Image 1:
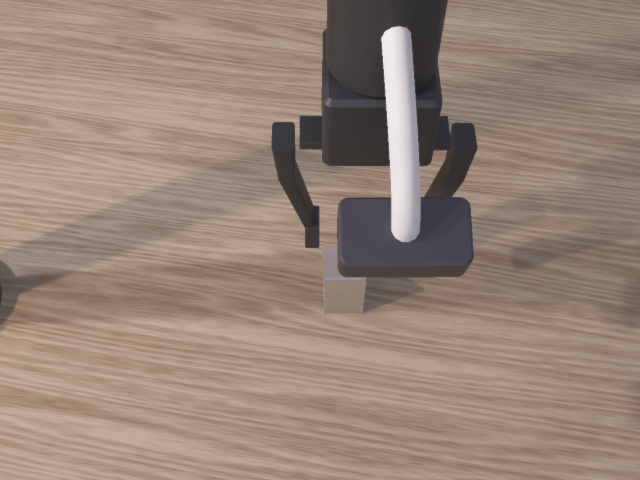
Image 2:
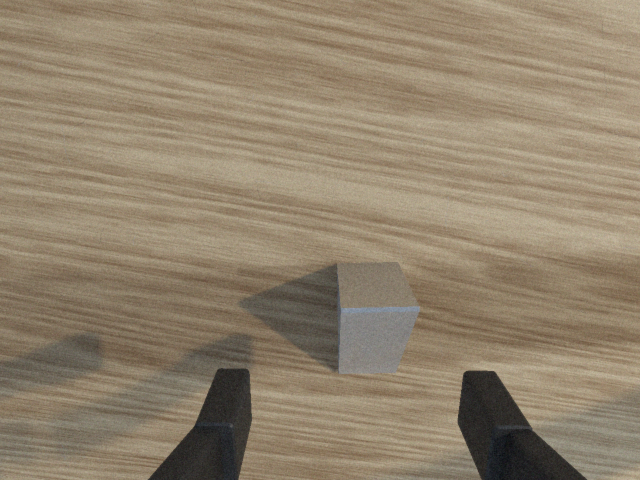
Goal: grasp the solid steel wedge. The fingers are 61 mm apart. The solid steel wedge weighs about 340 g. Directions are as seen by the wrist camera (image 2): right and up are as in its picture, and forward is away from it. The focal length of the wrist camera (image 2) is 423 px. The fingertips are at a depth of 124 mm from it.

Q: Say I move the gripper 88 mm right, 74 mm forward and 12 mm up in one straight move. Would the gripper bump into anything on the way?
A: Yes

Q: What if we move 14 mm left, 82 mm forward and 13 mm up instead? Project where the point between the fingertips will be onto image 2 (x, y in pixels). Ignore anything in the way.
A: (312, 307)

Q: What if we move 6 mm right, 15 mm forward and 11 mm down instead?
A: (369, 412)

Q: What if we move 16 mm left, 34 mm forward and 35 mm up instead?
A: (304, 269)

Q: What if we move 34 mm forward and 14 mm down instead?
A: (347, 400)

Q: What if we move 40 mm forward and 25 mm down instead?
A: (347, 423)

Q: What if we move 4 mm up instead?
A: (355, 382)

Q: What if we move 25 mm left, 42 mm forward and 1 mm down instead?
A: (283, 358)
